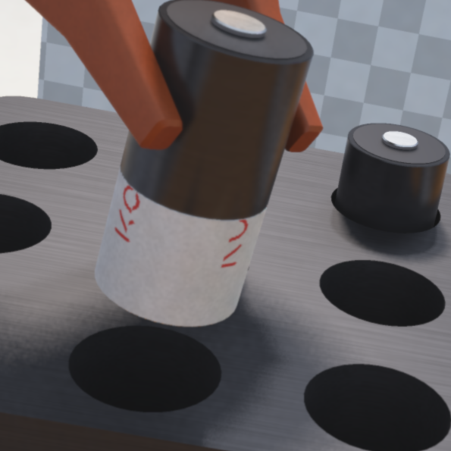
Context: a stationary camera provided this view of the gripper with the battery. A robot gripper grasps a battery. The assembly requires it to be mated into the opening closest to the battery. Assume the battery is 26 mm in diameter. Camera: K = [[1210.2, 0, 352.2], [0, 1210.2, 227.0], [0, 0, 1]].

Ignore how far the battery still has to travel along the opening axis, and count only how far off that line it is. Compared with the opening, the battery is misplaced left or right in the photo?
Right

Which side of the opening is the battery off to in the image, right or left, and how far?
Right, 2.0 mm

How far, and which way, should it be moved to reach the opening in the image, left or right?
2.0 mm left

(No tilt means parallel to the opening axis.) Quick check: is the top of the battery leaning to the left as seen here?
No.

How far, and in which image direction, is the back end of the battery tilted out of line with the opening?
7° to the right

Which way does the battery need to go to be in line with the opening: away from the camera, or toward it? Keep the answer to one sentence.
It needs to go away from the camera.
